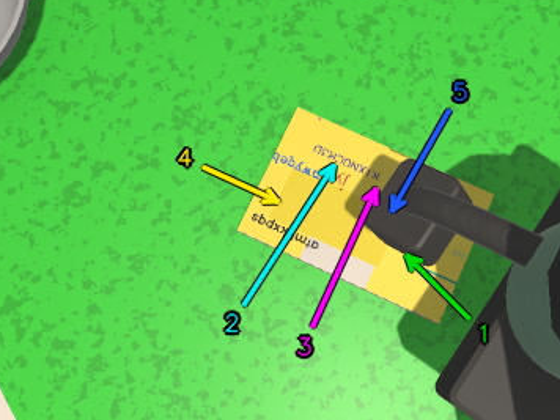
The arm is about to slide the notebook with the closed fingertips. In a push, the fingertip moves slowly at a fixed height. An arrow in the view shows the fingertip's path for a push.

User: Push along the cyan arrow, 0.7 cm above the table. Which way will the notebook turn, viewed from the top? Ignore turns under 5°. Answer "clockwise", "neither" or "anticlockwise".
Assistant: clockwise
